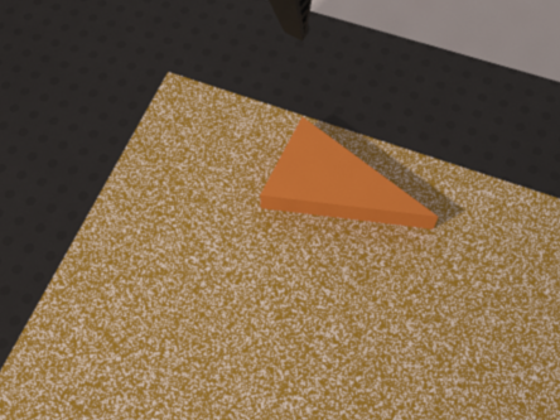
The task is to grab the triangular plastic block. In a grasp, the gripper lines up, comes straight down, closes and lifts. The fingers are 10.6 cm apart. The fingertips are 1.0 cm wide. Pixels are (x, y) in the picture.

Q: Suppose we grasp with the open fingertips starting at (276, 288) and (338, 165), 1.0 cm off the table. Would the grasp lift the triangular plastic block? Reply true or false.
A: false
